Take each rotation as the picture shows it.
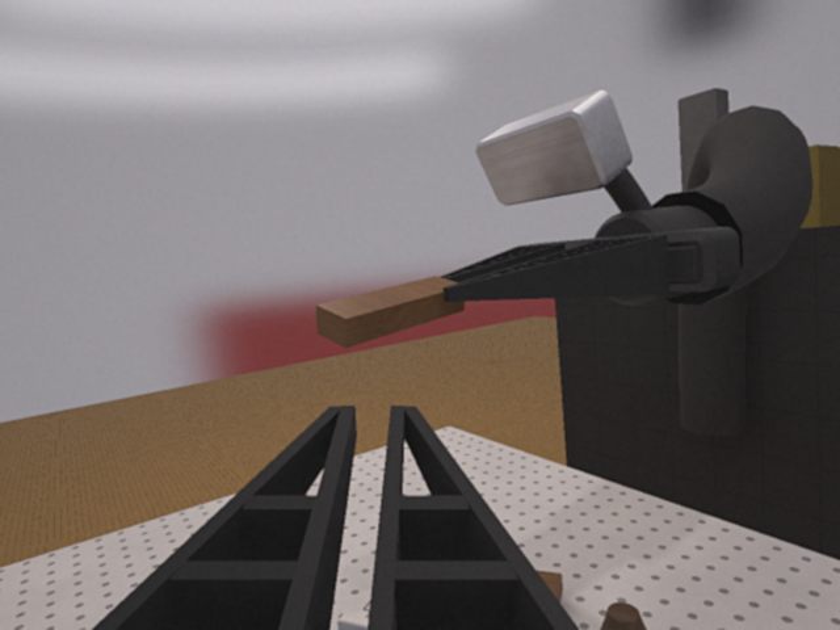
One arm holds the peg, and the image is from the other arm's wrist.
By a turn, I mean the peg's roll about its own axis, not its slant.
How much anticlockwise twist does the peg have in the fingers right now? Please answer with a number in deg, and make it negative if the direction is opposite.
-16

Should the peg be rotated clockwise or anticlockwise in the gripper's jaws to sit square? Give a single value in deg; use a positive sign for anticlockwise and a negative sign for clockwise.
16
